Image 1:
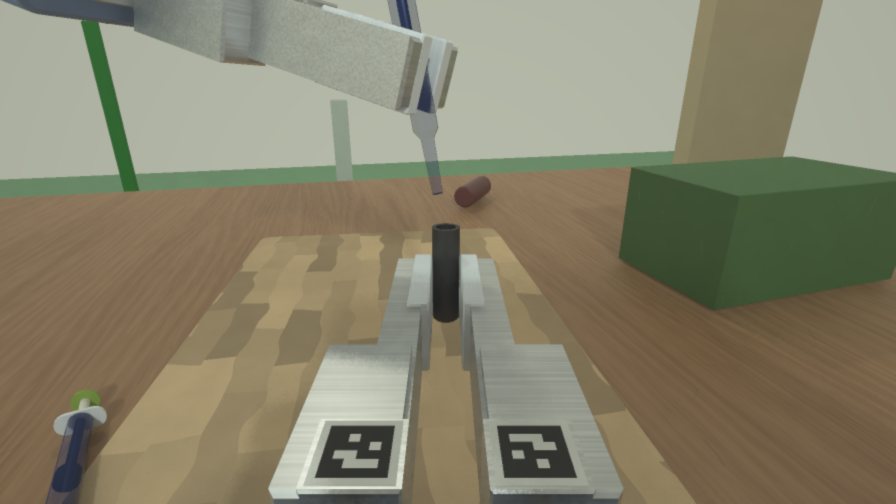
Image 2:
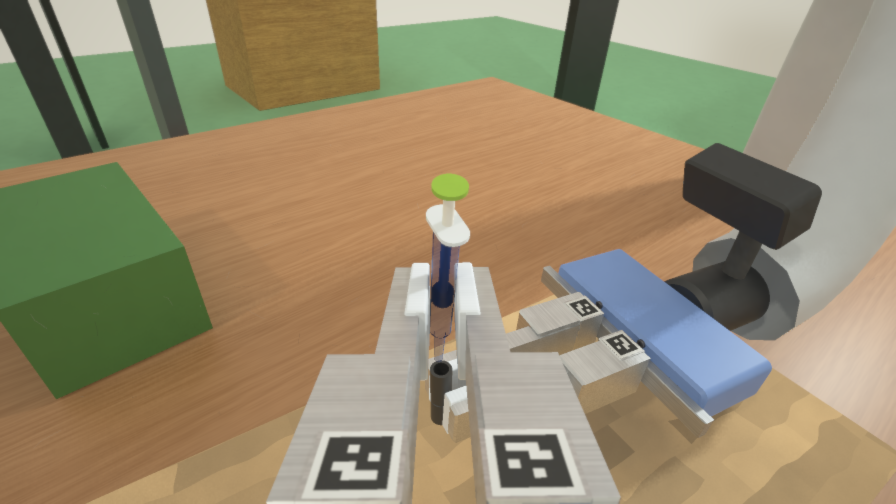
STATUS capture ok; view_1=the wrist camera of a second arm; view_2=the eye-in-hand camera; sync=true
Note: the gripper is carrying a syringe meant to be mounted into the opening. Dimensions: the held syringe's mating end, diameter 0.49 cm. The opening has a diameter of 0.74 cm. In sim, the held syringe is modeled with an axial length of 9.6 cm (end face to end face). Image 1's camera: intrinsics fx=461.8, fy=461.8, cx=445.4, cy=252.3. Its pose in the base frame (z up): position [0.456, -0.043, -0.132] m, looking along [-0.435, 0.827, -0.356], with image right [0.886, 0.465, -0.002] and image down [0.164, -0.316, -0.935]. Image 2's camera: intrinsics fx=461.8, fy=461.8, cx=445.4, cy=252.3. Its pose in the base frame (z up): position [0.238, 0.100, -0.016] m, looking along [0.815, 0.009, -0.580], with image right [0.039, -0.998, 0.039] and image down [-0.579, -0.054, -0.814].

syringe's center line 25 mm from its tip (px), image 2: [440, 325]
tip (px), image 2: [438, 358]
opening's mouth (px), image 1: [445, 226]
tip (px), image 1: [437, 193]
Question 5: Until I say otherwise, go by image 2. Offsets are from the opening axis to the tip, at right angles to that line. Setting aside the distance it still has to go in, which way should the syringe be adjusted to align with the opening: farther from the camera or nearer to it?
Farther
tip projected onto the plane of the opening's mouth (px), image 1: [437, 224]
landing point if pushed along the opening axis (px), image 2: [438, 375]
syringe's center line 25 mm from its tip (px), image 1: [424, 123]
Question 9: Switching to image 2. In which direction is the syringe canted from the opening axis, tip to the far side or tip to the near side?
far side
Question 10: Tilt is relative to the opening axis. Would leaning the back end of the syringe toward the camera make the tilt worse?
Yes
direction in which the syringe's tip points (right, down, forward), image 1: [0.18, 0.94, 0.28]
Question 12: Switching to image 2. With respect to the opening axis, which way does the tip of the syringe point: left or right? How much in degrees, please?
2° left
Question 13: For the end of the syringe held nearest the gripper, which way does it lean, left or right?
right
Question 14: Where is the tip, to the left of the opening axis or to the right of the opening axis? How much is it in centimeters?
0.1 cm left
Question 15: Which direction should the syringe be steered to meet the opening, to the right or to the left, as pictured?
It should be steered to the right.
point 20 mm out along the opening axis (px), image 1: [445, 172]
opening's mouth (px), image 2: [441, 368]
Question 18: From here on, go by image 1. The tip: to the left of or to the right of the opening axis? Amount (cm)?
0.3 cm left
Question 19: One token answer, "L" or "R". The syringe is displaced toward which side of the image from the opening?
L
